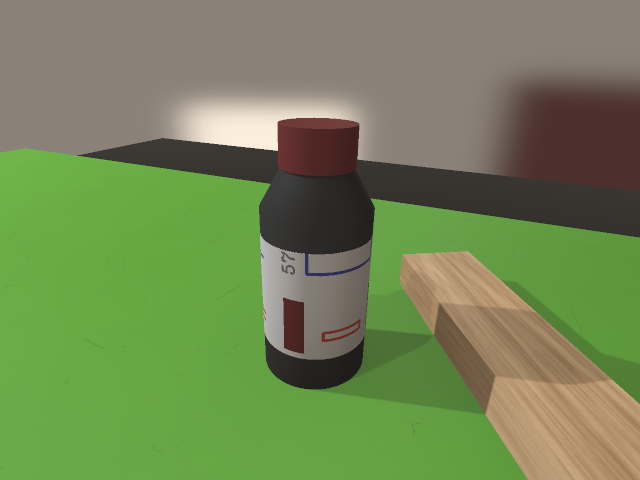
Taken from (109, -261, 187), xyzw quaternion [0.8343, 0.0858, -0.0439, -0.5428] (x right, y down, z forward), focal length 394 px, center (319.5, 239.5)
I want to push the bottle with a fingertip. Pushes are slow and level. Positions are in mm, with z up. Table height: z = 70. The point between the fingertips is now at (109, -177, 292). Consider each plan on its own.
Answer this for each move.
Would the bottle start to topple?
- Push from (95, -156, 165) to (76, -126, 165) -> Yes.
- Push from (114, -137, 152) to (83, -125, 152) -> Yes.
